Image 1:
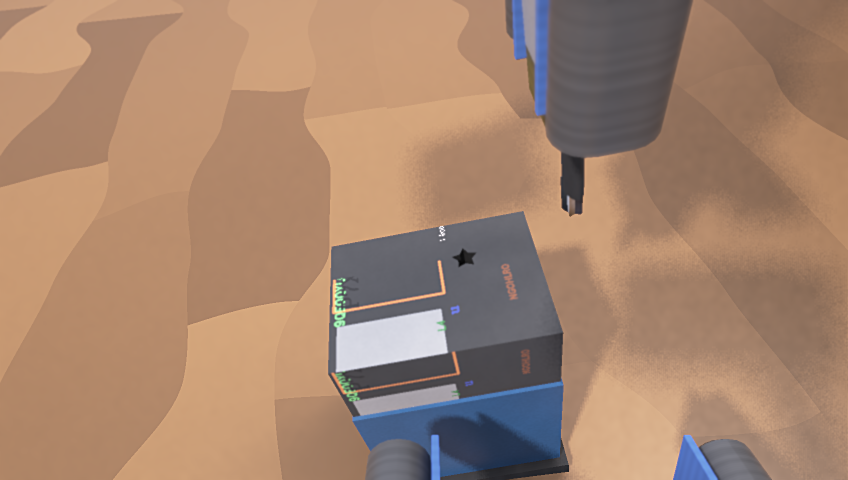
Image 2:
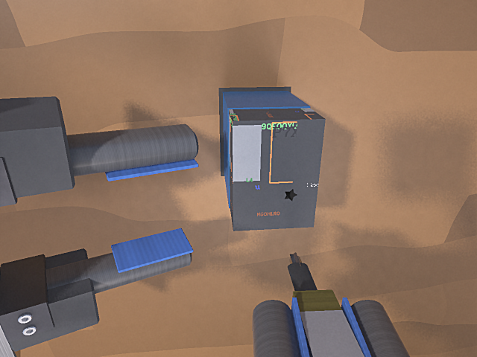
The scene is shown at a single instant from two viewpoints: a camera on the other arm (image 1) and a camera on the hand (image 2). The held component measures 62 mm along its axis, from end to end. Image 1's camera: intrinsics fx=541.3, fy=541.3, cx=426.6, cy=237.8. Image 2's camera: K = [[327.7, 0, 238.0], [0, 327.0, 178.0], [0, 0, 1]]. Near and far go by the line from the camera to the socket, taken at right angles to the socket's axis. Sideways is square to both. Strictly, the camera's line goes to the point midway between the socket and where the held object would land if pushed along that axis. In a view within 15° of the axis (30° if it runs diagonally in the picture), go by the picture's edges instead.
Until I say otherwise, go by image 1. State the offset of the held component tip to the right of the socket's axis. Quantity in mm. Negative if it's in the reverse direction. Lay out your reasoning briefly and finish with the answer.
Tip at (573, 210), socket at (464, 257)
Gap along the axis ≈ 8.0 mm
Pushed straight in, it lands at (571, 234)
Its miss has a component of 108.3 px to the right
Scale that way ≈ 4.29 px/mm
Offset = 108.3 / 4.29 = 25.2 mm
So: 25.2
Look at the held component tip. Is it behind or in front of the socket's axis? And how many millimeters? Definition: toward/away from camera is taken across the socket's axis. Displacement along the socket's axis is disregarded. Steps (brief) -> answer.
Image 1: tip at (573, 210), socket at (464, 257)
Image 2: tip at (293, 256), socket at (290, 195)
Let g be the gap along the axis, d the offset away from image 1's camera, and s the offset to the right in image 1
s ≈ 25.2 mm
In image 1 it looks 6.6 mm out along the axis: 0.65 g + 0.75 d - 0.11 s = 6.6
In image 2 it looks -11.1 mm across the axis (right is positive): 0.78 d - 0.62 s = -11.1
Solving: g = 7.7 mm, d = 5.8 mm
So: Behind, 5.8 mm
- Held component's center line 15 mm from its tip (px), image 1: (572, 161)
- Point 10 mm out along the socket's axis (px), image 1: (460, 228)
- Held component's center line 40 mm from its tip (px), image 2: (319, 326)
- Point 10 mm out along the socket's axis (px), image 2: (296, 206)
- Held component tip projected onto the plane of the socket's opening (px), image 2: (289, 245)
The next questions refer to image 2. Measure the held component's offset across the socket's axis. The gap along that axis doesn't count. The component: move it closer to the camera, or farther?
Closer
